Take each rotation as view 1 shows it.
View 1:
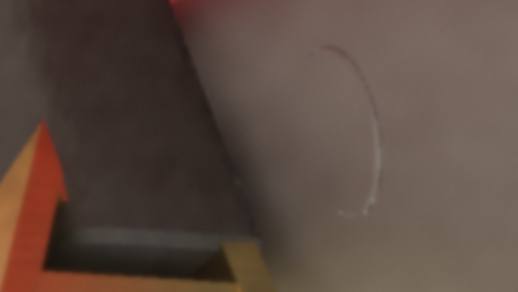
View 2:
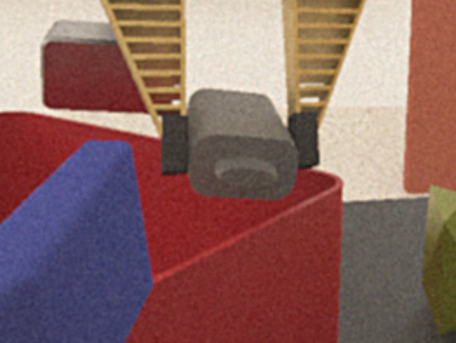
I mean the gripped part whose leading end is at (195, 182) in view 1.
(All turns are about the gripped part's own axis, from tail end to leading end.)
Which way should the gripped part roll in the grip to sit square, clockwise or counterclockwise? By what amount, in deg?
Clockwise, 7°
